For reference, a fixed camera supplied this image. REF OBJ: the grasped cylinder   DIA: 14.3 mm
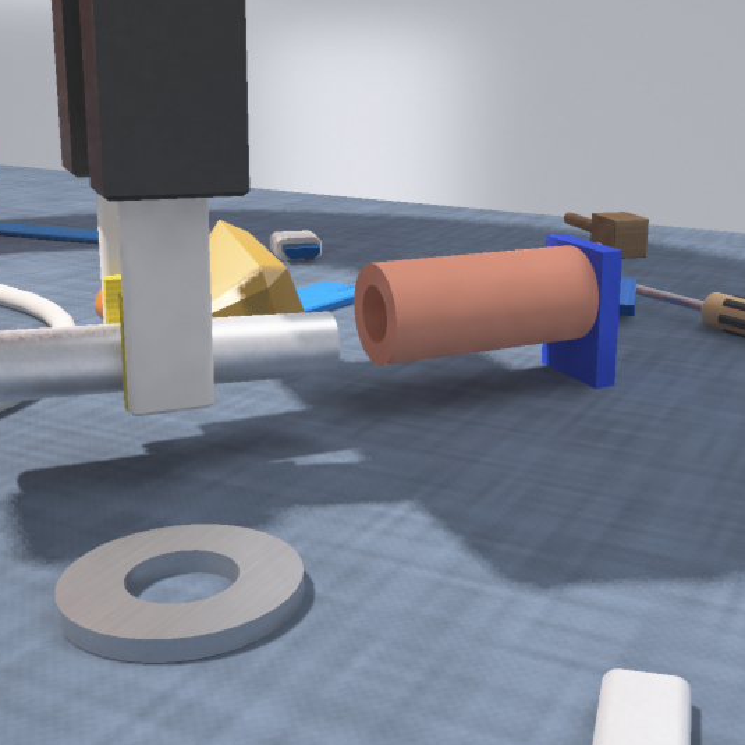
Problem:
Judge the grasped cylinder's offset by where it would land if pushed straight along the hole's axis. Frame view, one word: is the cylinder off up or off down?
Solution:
down
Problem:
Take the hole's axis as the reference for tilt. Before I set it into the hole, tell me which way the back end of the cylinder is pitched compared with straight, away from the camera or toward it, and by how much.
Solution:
Away from the camera by 3°
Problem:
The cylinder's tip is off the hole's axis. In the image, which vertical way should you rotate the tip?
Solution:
Up
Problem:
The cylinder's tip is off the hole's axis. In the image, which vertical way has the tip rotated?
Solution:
Down
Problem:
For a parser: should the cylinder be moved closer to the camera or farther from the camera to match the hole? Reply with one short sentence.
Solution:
It should be moved farther from the camera.
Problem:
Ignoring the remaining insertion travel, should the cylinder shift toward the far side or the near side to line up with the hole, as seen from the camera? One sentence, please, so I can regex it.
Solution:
It should shift toward the far side.
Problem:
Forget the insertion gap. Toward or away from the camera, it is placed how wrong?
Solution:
Too much toward the camera
